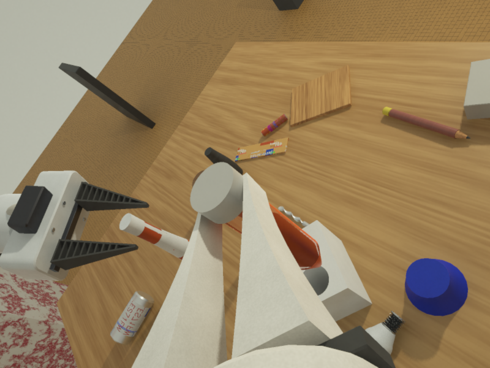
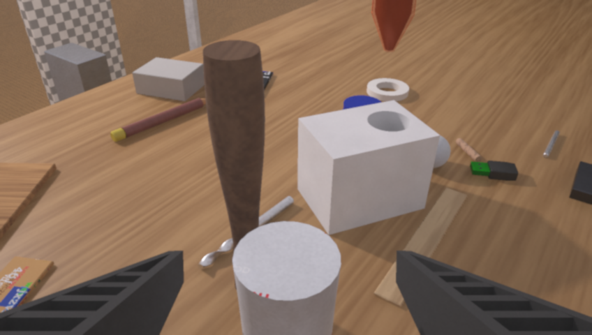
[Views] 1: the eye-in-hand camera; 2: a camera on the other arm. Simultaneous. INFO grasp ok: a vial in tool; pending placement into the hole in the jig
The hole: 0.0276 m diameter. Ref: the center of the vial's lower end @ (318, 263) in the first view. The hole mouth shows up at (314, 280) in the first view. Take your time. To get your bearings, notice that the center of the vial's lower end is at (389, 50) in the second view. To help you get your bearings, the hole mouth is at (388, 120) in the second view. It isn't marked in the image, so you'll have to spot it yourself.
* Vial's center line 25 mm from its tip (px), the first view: (302, 252)
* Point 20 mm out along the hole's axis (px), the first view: (303, 273)
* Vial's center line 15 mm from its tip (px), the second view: (391, 26)
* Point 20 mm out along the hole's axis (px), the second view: (392, 92)
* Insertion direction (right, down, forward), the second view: [0.00, 0.83, 0.56]
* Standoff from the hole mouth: 38.6 mm
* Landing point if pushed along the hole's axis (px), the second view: (382, 104)
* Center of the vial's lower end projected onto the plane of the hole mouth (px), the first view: (338, 277)
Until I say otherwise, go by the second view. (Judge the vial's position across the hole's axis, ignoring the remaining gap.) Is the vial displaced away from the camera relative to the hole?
Yes
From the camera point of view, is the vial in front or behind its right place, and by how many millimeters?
Behind, 22.0 mm
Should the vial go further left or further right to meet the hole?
right
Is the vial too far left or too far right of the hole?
left
